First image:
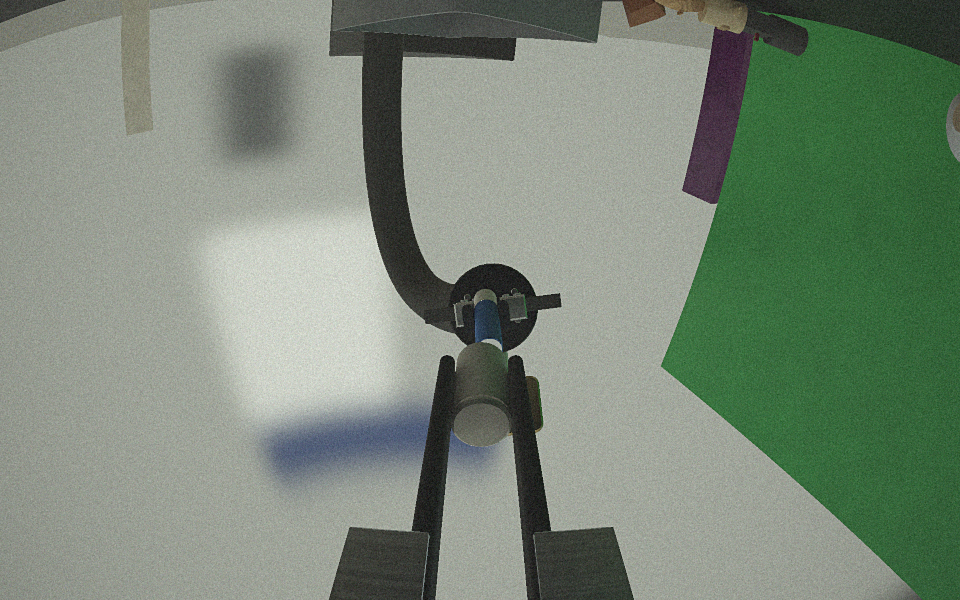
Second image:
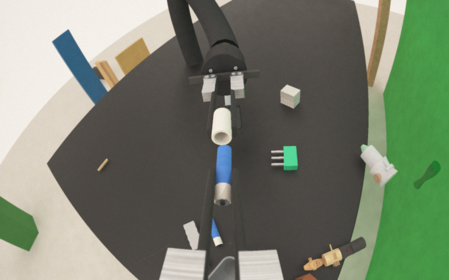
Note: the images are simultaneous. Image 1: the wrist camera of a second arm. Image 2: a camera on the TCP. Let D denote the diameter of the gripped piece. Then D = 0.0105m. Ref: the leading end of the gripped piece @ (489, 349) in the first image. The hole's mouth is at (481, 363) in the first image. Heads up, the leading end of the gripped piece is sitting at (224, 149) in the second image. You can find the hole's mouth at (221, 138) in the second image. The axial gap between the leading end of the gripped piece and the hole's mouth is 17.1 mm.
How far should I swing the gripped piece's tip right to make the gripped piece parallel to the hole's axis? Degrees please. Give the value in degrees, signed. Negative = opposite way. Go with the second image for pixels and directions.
-0.9
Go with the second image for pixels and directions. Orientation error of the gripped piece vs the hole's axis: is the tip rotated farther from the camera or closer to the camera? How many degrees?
closer, 5.2°
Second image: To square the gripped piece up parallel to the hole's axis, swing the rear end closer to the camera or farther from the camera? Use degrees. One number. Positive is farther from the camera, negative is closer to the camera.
-5.2
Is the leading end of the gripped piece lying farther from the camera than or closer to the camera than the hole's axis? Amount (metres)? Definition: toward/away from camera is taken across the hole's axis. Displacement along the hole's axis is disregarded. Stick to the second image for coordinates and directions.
closer, 0.0039 m
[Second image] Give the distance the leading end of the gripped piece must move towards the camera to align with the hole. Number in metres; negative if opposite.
-0.0039
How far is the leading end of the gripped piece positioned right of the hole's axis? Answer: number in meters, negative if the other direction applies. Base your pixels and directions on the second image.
+0.0025
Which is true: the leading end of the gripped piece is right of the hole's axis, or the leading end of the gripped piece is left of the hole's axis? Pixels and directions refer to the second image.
right
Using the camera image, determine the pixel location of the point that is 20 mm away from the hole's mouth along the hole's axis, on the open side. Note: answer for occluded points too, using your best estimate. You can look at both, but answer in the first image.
(481, 337)
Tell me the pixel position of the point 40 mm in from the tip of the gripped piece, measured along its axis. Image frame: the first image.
(485, 302)
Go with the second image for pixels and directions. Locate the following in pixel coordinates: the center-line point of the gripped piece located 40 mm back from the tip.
(222, 197)
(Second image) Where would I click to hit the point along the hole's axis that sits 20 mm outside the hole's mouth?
(221, 155)
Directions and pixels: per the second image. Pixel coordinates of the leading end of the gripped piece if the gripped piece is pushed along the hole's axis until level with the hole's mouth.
(224, 134)
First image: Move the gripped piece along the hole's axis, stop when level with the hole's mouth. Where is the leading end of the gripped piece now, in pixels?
(490, 372)
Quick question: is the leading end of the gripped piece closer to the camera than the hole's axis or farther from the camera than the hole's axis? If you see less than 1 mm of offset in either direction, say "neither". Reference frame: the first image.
farther
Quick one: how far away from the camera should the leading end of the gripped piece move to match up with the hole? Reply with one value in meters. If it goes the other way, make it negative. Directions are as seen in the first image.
-0.0036
